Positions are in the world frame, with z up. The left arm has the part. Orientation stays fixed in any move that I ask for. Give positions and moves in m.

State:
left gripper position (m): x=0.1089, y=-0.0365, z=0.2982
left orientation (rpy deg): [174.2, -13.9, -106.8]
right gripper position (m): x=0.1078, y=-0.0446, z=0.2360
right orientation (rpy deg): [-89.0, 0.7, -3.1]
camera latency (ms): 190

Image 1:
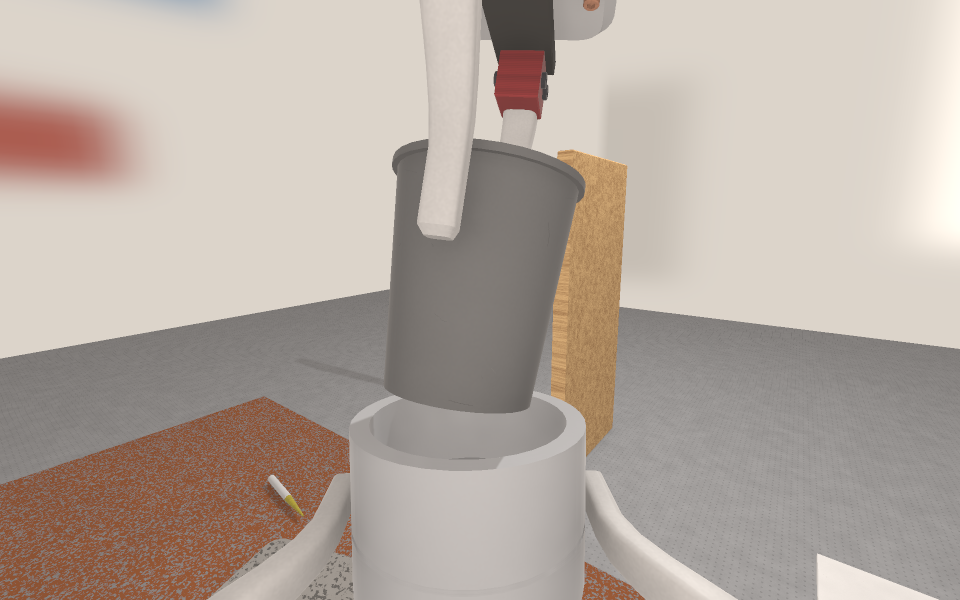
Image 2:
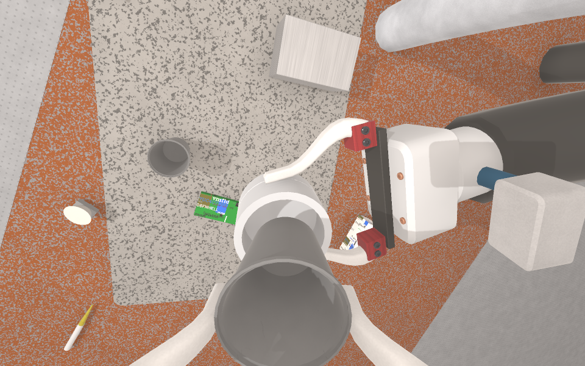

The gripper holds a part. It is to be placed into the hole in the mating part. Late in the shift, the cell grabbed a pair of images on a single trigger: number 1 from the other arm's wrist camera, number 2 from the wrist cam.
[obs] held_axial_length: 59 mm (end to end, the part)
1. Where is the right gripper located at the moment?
x=0.1078, y=-0.0446, z=0.2360
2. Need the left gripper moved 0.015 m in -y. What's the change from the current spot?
x=0.0000, y=-0.0150, z=0.0000
